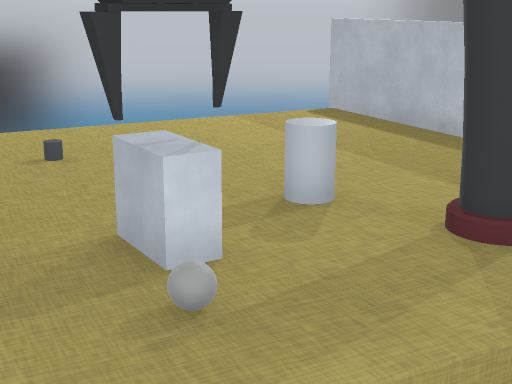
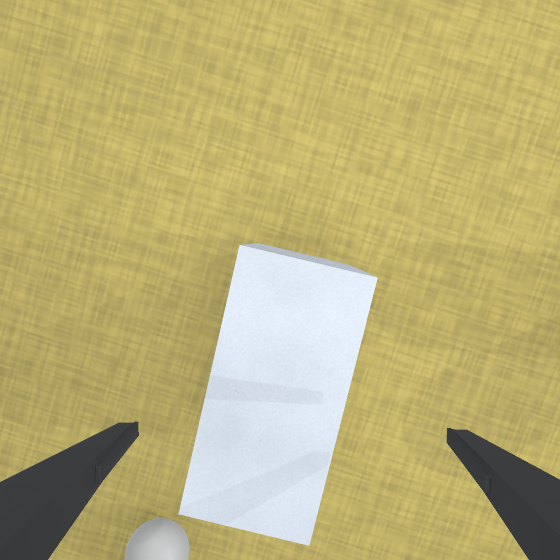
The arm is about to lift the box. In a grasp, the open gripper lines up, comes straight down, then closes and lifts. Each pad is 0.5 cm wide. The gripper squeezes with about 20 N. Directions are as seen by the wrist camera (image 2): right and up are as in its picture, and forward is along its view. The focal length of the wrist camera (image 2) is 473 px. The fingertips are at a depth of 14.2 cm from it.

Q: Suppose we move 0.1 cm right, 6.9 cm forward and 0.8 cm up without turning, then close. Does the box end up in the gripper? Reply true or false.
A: true
